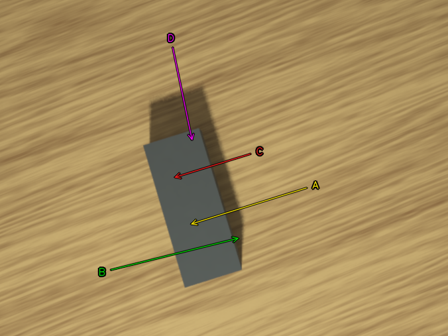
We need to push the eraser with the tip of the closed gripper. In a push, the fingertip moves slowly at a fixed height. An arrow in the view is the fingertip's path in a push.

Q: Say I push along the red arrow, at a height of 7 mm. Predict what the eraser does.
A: It slides, and turns counterclockwise by about 40° (seen from above).
